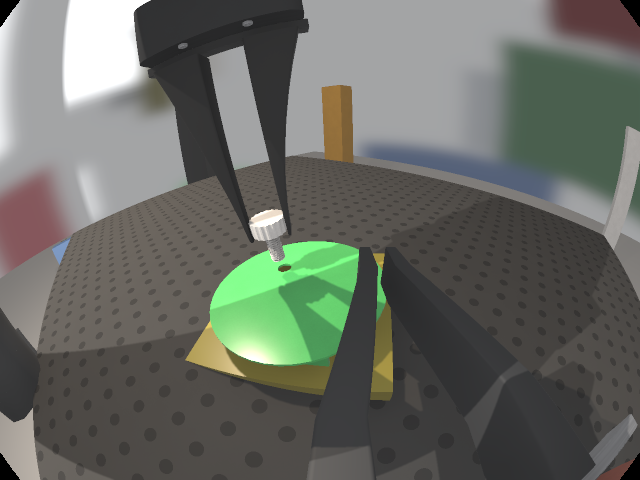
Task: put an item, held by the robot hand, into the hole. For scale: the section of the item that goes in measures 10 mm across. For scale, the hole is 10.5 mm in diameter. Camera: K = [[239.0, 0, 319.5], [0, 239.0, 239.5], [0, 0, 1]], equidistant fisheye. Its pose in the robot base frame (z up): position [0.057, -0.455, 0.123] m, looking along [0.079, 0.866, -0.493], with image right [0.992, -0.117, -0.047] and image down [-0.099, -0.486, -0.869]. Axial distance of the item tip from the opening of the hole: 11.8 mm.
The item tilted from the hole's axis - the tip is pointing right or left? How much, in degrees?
right, 2°
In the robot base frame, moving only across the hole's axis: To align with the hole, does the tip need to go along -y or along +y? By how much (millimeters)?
+y, 4.3 mm
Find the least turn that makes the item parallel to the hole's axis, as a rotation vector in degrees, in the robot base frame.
[-3, 2, 0]
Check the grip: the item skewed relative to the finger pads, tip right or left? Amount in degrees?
0°
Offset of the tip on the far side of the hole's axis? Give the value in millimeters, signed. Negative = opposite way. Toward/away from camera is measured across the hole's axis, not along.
-4.0
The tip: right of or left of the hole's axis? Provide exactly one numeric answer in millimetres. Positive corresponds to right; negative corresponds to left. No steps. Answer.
-2.4
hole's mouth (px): [284, 267]
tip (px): [278, 257]
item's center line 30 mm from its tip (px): [267, 220]
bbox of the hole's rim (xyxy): [277, 263, 291, 271]
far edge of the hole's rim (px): [283, 264]
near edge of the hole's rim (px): [285, 271]
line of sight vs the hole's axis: 57°
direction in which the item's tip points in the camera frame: [0.16, 0.83, 0.53]
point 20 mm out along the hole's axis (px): [278, 244]
